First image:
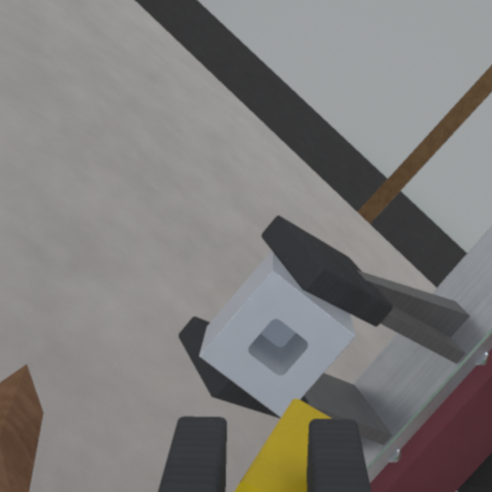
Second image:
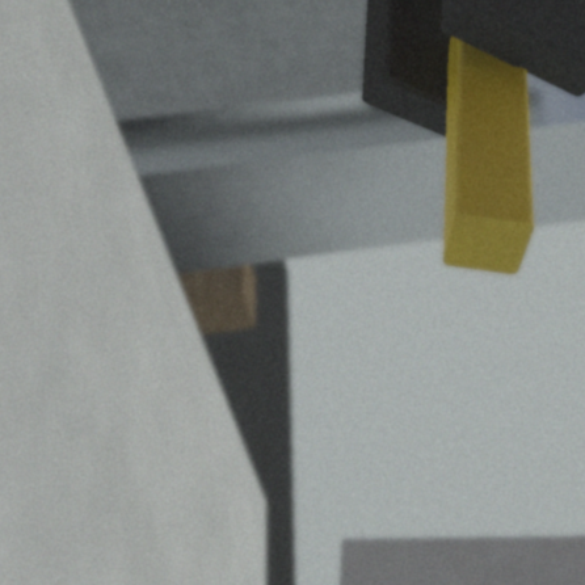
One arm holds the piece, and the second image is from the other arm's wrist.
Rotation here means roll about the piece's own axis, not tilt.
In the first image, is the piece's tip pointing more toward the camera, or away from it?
away
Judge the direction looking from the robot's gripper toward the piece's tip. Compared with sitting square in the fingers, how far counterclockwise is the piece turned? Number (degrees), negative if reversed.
-26
